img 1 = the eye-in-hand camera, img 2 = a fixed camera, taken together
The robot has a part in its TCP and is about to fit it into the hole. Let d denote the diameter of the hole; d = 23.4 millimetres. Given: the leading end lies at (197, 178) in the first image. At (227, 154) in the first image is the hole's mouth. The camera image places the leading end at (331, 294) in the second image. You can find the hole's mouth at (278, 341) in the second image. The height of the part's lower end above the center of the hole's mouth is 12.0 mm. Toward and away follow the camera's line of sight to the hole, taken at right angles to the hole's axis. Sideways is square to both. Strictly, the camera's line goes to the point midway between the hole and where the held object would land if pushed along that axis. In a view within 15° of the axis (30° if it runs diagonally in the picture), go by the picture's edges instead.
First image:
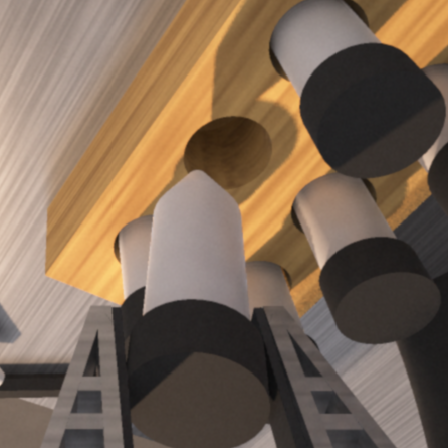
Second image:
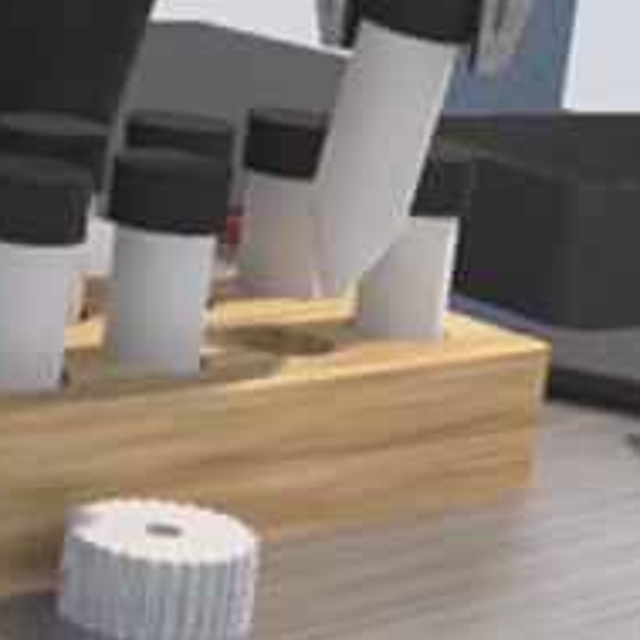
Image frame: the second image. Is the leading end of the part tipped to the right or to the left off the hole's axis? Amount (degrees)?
left, 8°
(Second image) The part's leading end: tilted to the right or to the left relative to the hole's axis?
left
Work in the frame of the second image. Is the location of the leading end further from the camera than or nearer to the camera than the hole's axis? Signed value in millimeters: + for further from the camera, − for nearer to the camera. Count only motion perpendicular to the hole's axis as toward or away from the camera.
-3
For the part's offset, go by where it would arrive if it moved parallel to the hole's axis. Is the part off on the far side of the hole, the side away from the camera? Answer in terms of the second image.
No
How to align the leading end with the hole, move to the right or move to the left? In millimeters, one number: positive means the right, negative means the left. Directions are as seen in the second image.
-10
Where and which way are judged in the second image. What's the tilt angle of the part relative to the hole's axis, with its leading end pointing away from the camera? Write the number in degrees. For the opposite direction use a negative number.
6
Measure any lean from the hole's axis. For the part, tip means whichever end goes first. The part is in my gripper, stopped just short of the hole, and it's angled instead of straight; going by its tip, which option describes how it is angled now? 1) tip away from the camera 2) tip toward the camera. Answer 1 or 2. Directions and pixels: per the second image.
1
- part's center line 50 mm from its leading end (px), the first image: (195, 317)
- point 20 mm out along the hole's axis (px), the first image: (243, 200)
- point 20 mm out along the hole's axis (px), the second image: (291, 247)
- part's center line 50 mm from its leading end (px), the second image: (400, 65)
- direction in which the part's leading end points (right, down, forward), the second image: [-0.26, 0.92, 0.29]
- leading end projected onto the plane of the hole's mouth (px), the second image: (324, 351)
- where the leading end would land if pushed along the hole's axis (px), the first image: (190, 152)
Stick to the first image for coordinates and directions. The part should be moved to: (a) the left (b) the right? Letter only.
b
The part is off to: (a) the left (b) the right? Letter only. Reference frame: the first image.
a
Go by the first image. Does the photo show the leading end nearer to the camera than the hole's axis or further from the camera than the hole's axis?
nearer
